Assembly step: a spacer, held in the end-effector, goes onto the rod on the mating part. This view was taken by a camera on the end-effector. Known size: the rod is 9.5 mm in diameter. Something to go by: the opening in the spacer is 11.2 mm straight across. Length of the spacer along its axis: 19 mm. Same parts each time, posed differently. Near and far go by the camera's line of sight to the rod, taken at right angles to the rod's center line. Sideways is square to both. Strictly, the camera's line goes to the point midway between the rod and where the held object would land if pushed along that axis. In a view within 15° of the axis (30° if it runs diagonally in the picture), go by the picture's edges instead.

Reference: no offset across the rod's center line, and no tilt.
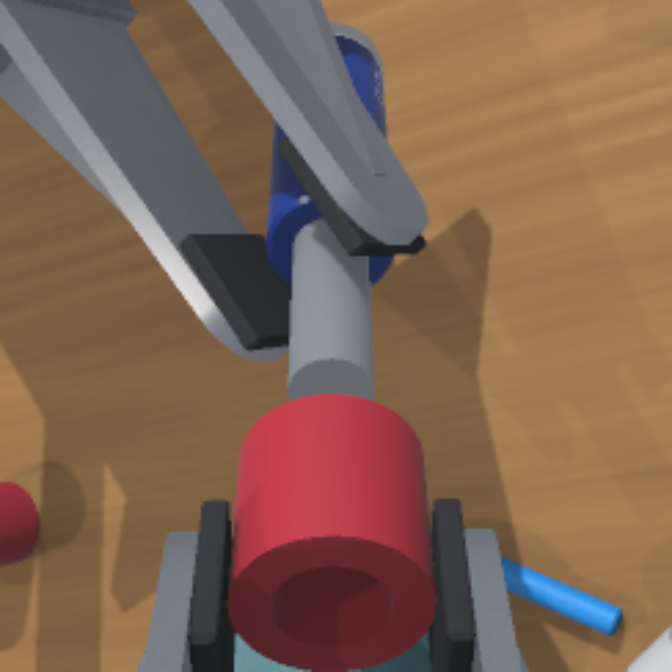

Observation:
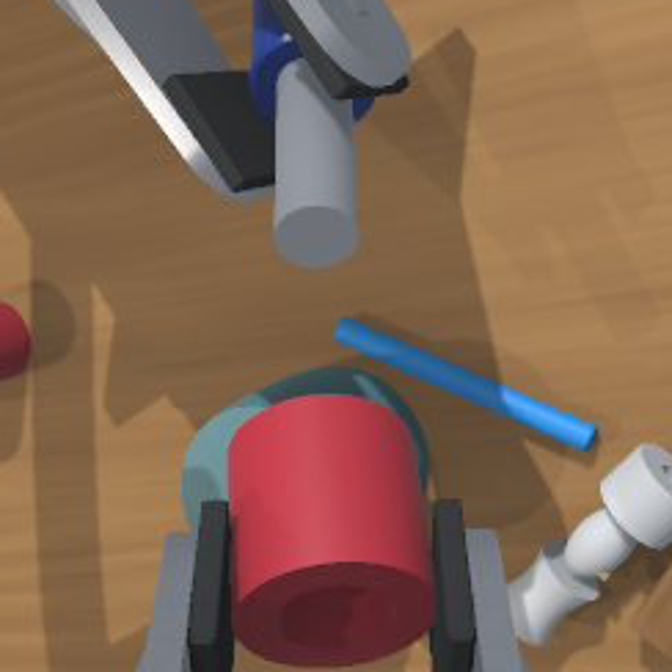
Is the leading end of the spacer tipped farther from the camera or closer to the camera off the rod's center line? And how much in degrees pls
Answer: 0 degrees
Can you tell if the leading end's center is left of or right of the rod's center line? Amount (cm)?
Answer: 0.0 cm
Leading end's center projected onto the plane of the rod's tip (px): (317, 271)
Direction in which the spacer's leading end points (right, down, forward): [-0.10, -0.75, 0.66]

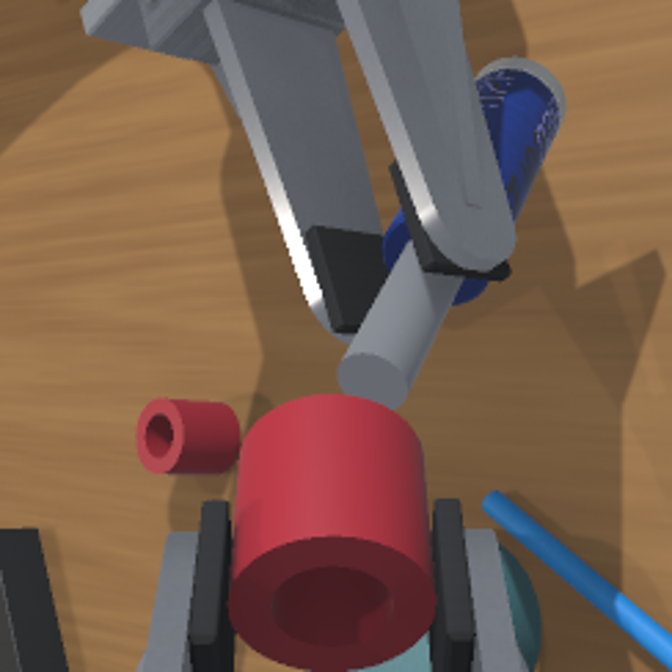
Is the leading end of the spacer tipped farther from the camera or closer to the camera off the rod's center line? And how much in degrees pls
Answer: Farther, 8 degrees
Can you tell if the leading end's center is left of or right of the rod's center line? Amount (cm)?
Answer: 0.0 cm
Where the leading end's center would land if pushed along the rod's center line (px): (413, 304)
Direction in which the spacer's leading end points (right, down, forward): [-0.03, -0.63, 0.77]

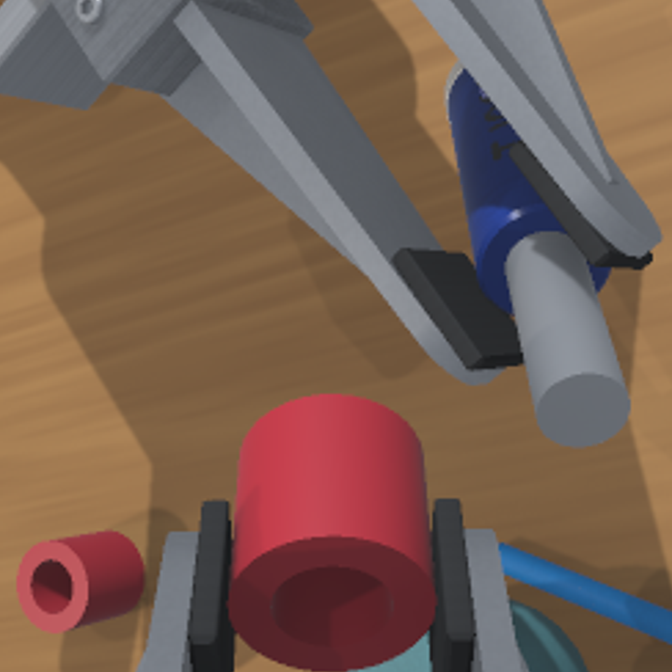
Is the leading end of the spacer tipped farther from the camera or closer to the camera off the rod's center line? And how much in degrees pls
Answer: Closer, 3 degrees
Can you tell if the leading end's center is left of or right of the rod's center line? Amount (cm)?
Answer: Left, 2.6 cm
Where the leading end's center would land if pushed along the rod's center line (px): (331, 458)
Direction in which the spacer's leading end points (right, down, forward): [-0.03, -0.63, 0.77]

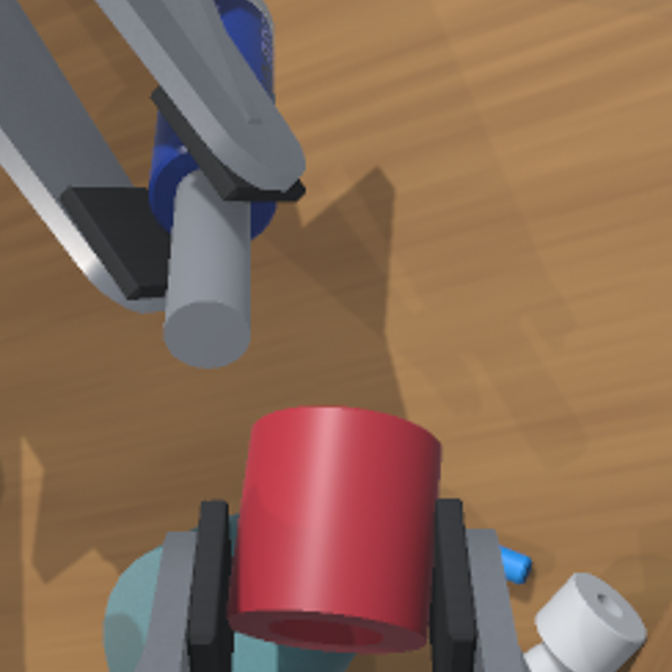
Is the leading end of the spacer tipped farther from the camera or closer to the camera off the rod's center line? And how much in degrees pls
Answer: Closer, 28 degrees
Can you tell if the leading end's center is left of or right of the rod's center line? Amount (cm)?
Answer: Right, 1.4 cm
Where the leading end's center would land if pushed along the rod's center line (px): (336, 321)
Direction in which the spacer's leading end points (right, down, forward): [0.09, -0.92, 0.39]

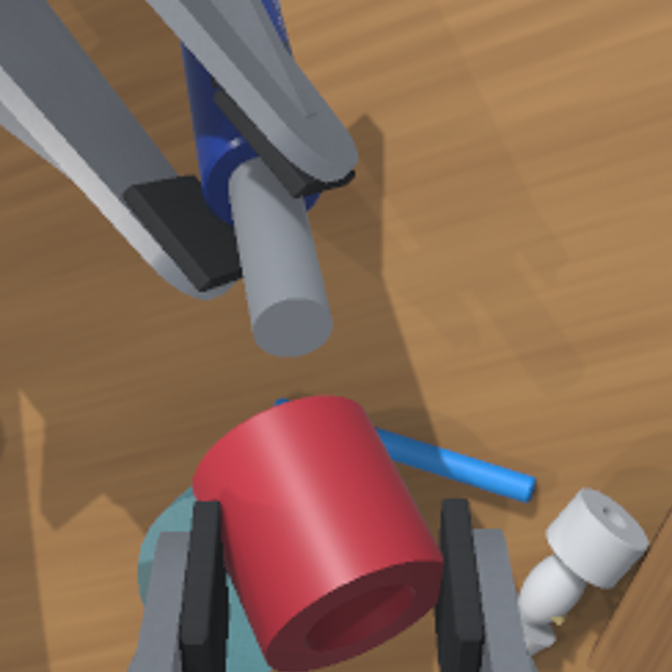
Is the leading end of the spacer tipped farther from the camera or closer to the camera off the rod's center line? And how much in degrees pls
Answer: Closer, 12 degrees
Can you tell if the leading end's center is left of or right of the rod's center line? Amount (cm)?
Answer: Left, 0.4 cm
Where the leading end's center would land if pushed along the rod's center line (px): (251, 287)
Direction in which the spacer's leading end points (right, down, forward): [-0.42, -0.76, 0.49]

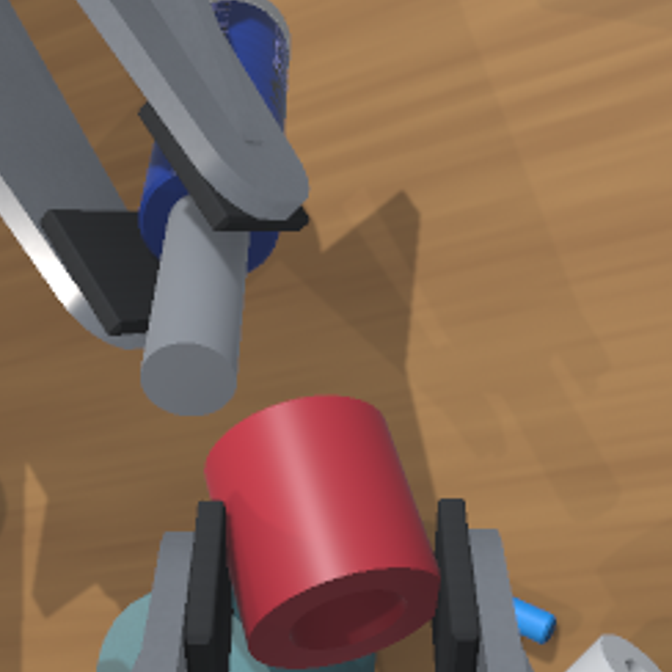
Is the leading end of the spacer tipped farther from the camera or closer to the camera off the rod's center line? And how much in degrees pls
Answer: Closer, 13 degrees
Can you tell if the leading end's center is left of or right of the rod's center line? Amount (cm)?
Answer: Right, 1.1 cm
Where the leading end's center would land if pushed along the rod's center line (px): (297, 427)
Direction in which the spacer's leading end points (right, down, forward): [-0.28, -0.78, 0.56]

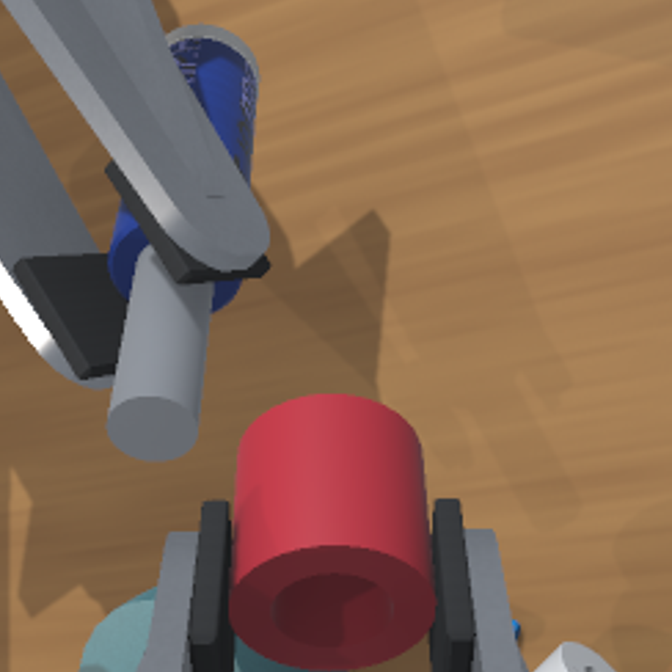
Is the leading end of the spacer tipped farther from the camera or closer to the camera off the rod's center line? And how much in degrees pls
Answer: Closer, 2 degrees
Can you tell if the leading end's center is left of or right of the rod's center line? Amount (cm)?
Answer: Right, 1.8 cm
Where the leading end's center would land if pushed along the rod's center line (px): (330, 426)
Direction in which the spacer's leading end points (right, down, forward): [-0.04, -0.68, 0.74]
